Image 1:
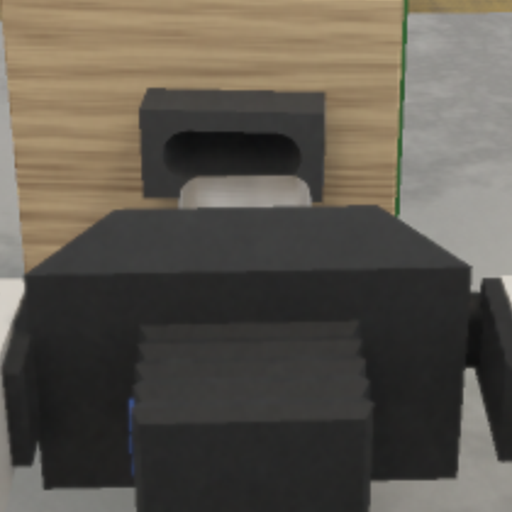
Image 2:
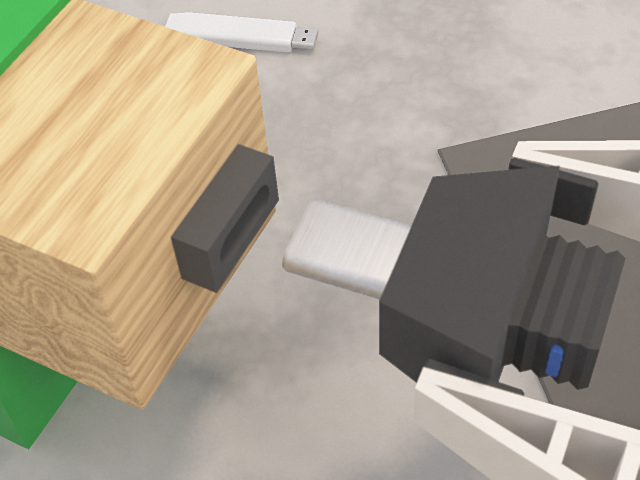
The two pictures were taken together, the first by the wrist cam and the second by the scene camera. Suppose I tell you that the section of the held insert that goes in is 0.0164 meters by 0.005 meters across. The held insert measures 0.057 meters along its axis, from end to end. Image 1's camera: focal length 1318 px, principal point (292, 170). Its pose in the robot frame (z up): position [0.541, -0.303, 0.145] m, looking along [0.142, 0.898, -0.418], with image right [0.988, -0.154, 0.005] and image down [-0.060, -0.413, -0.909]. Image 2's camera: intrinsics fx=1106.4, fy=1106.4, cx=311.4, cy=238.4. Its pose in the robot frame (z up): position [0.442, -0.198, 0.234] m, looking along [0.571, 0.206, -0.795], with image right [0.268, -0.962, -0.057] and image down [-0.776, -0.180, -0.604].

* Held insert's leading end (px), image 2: (298, 233)
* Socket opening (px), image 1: (231, 156)
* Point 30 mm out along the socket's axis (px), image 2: (392, 280)
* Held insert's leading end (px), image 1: (245, 192)
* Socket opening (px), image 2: (245, 224)
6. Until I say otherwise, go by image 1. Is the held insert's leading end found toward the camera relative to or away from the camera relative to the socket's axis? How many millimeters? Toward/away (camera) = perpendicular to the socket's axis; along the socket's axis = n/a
0 mm
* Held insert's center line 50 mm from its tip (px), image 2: (566, 311)
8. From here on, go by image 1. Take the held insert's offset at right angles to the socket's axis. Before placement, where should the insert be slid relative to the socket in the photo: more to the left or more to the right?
It should be slid more to the left.
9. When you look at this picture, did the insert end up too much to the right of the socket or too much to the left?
right
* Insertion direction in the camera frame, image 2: [-0.89, -0.33, 0.32]
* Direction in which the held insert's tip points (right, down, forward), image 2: [-0.93, -0.27, 0.26]
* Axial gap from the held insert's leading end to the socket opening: 10 mm
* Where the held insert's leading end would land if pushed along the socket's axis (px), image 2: (252, 216)
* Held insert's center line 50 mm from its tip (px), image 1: (252, 431)
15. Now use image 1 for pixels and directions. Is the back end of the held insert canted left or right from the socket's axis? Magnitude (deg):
Right, 5 deg
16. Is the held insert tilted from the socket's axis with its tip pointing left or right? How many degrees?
Left, 5 deg
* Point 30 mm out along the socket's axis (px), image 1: (207, 265)
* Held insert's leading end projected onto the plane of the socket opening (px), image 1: (251, 161)
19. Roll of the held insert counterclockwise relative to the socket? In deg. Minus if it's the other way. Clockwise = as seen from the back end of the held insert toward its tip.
0
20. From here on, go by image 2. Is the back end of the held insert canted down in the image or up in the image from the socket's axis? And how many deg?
Up, 4 deg
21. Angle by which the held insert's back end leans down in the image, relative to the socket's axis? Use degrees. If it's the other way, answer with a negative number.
-4
